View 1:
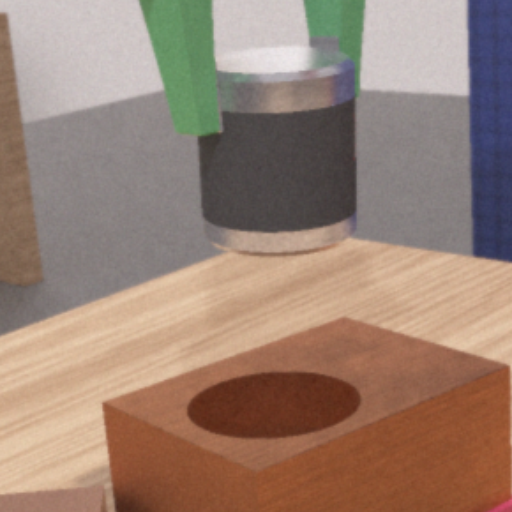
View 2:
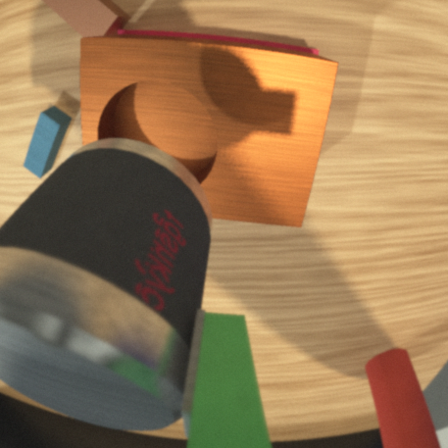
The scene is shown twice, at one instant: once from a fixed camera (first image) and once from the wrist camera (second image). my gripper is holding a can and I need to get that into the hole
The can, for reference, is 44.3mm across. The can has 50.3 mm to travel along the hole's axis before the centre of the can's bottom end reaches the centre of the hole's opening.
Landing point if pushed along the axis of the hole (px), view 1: (291, 396)
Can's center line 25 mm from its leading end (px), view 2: (98, 280)
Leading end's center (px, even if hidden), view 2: (131, 212)
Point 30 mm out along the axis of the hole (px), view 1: (266, 307)
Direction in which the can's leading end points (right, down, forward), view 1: [0.05, 0.93, 0.36]
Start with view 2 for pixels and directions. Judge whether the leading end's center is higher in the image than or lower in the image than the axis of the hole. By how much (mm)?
1.0 mm lower
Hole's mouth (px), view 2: (154, 143)
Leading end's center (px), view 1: (280, 235)
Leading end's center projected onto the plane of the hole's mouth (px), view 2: (171, 145)
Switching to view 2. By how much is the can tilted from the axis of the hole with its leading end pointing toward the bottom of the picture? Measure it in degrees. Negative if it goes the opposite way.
-3
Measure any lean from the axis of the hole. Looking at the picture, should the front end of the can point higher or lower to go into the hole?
lower
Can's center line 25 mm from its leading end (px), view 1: (277, 150)
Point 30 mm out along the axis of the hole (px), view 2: (130, 175)
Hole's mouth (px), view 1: (273, 403)
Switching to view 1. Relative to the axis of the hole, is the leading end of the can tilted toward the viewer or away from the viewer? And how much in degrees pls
2° away
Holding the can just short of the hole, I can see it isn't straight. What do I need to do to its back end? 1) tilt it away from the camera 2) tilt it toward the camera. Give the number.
1
